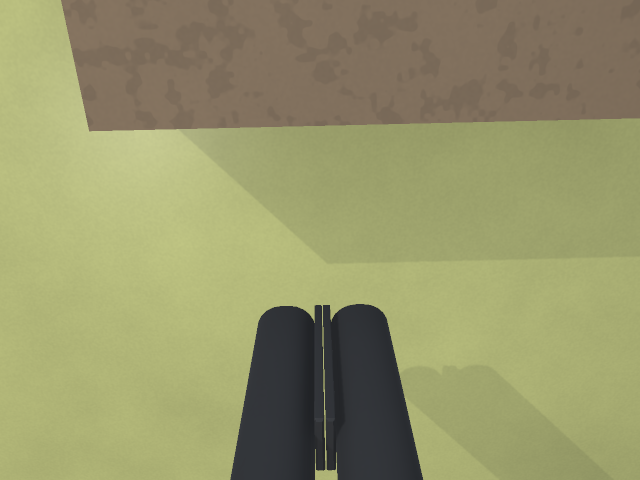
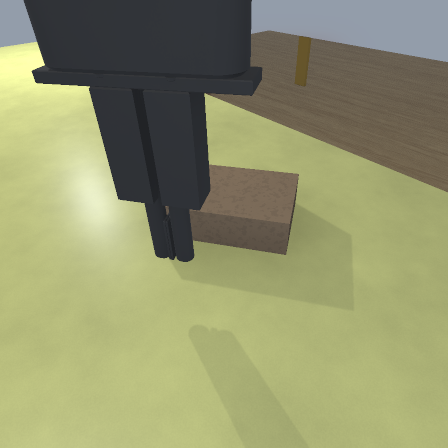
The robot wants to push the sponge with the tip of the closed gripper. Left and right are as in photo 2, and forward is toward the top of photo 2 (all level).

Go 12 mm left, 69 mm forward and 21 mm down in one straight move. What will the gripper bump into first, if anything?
The sponge
